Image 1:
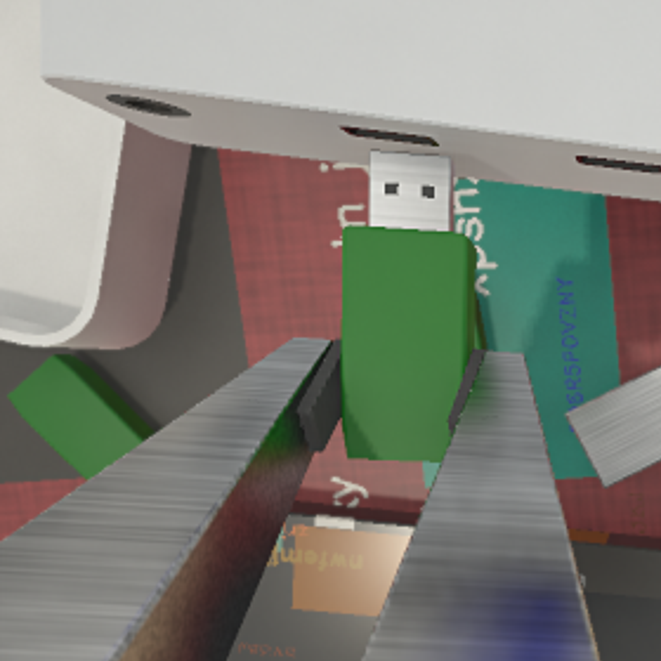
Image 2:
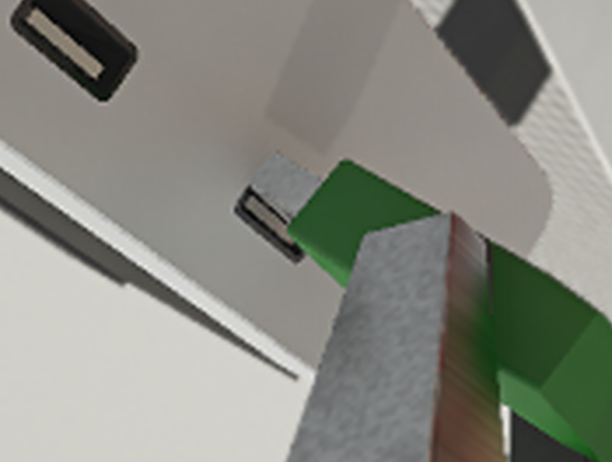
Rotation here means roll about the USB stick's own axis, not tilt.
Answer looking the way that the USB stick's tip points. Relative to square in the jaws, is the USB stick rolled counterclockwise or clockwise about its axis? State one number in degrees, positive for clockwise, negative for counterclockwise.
4
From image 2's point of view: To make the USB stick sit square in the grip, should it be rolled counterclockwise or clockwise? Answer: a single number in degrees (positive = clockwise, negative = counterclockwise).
-4
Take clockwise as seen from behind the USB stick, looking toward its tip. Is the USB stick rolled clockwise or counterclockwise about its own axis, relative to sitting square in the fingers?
clockwise
